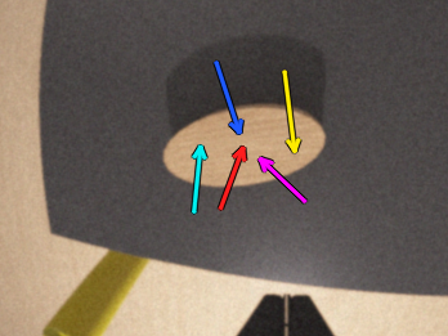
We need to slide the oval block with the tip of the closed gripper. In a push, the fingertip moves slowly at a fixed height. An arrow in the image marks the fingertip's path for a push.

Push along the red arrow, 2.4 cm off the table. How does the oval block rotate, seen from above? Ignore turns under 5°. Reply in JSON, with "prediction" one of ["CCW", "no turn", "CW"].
{"prediction": "no turn"}
